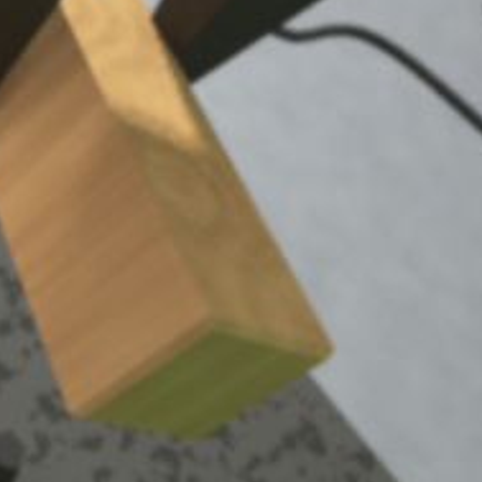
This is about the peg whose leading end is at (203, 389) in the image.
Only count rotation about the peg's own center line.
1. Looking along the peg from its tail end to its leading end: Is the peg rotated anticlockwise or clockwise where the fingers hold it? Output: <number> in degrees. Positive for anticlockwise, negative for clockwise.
16
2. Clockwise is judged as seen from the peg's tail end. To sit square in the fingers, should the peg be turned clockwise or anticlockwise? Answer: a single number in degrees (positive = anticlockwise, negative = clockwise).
-16
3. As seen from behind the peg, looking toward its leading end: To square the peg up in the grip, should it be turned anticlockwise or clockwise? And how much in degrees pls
Clockwise, 16°
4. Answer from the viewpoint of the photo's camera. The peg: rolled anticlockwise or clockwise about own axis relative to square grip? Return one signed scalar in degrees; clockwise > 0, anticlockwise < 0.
16
